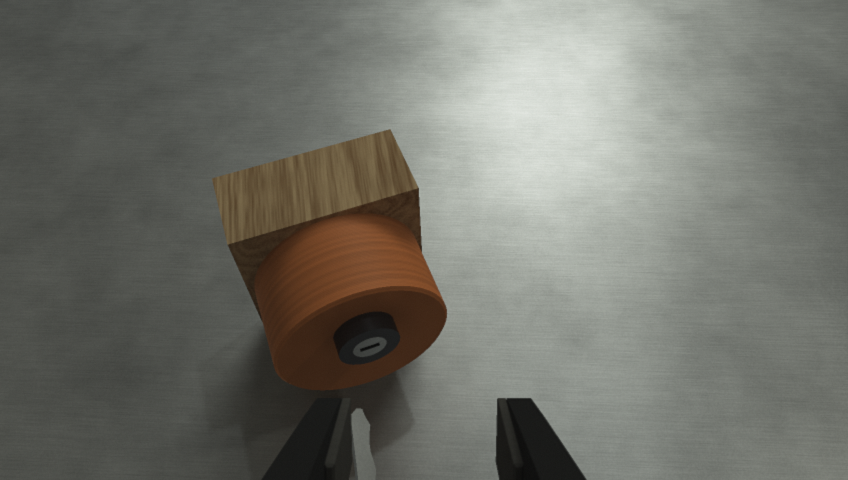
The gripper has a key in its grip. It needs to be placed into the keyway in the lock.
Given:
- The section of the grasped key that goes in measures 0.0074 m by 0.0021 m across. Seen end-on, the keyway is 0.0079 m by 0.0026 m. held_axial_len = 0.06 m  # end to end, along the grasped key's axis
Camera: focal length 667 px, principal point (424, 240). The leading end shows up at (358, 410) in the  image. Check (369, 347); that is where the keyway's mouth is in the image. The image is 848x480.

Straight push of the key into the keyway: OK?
No. Tilt the key's back end 9° to the right and 7° further from the camera, pivoting on its leading end. Turn it 27° anticlockwise, as seen from its back end. Shift the key 11.6 mm to the right and 1.9 mm nearer to the camera. Then guide it straight in.

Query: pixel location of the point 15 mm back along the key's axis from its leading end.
(363, 448)

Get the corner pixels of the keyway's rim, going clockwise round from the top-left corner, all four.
(359, 348), (379, 342), (379, 345), (360, 351)

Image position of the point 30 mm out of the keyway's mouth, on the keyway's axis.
(394, 417)

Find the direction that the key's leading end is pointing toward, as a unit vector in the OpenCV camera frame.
[-0.18, -0.71, 0.68]

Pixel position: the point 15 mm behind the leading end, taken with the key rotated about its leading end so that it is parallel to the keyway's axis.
(370, 448)

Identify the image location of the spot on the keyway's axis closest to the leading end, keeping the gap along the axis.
(387, 396)

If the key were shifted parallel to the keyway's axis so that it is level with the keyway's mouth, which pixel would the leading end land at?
(341, 359)
